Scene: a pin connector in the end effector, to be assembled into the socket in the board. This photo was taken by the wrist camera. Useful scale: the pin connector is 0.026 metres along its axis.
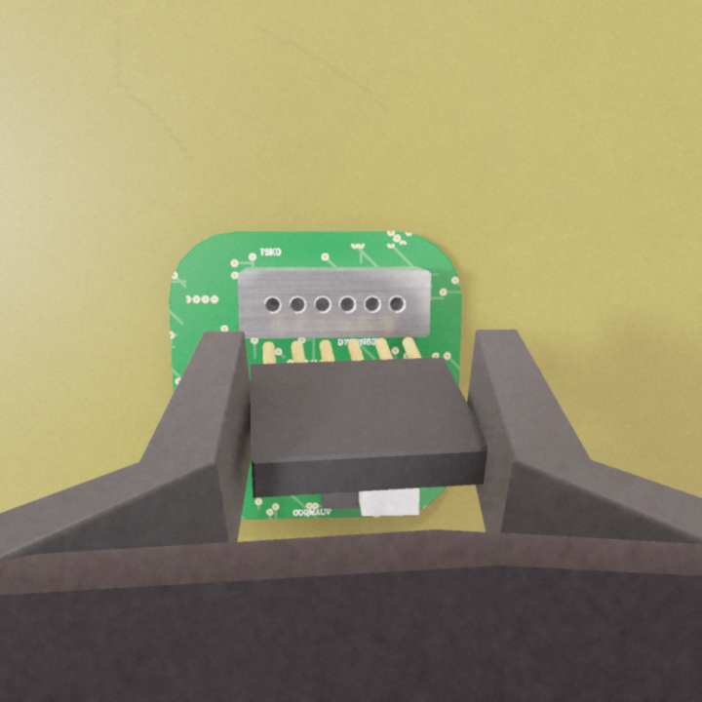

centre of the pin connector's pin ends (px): (339, 344)
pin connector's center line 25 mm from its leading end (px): (371, 470)
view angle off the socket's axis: 7 degrees
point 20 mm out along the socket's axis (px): (342, 324)
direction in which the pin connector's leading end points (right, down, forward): [-0.12, -0.48, 0.87]
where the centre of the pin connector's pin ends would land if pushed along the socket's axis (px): (335, 330)
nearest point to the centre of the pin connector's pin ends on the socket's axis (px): (338, 315)

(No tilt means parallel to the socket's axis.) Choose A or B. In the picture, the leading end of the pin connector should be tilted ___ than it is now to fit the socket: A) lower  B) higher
A

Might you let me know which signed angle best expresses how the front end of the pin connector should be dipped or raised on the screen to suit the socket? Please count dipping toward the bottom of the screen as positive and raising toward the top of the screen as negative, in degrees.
+18°

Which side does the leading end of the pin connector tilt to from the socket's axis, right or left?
left

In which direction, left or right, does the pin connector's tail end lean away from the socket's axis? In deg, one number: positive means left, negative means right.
-4

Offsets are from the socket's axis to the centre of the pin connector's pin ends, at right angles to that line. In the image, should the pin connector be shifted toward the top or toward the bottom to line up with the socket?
Toward the top

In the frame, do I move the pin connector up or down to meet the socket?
up
